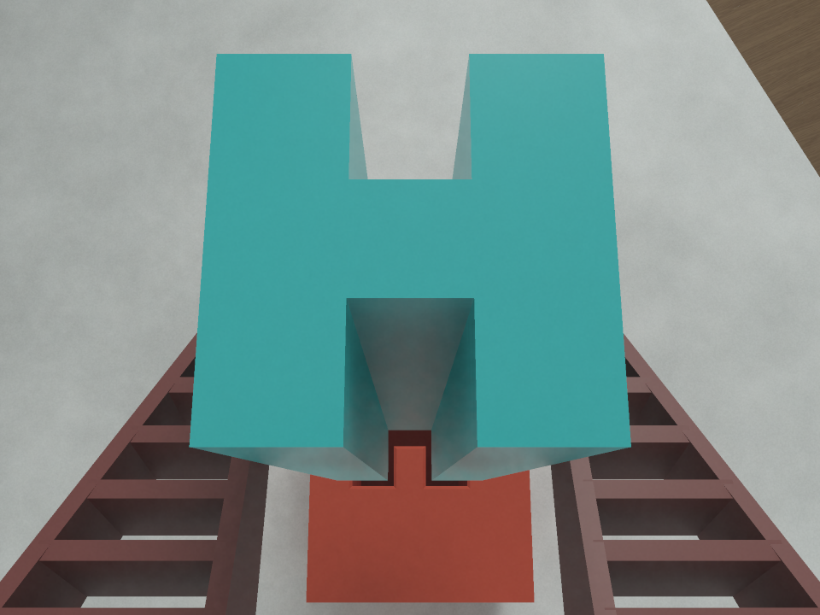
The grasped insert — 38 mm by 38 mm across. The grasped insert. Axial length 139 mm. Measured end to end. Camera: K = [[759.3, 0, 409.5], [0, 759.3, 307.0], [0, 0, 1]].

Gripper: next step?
It's lined up and straight, so push it straight in.
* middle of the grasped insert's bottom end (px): x=409, y=408
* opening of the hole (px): x=409, y=427
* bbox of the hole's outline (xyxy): [352, 371, 467, 485]
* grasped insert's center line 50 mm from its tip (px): x=409, y=381
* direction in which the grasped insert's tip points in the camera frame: [0.00, 0.24, 0.97]

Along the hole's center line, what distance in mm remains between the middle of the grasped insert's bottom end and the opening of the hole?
Hard to tell when looking along the axis: about 47 to 74 mm. A side view would settle it.
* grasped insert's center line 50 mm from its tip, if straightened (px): x=409, y=380
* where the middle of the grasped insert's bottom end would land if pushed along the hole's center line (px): x=409, y=427
